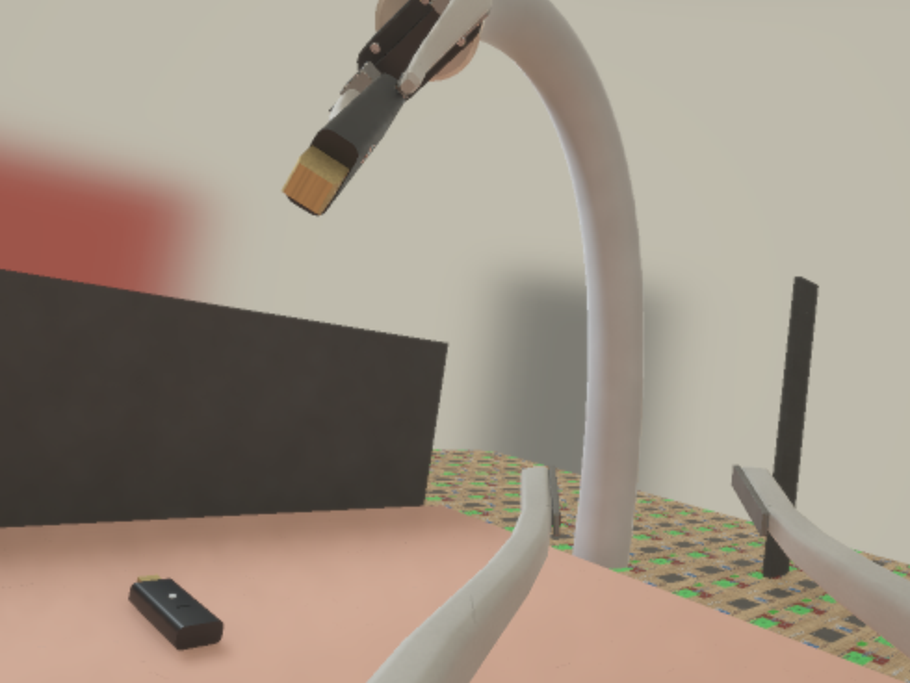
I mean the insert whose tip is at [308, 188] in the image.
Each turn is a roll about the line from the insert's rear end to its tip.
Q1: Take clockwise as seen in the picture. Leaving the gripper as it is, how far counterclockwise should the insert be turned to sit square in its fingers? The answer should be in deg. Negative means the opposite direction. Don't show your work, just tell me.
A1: -14

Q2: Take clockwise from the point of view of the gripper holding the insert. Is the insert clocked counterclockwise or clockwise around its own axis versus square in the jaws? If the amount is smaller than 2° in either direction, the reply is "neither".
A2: Clockwise
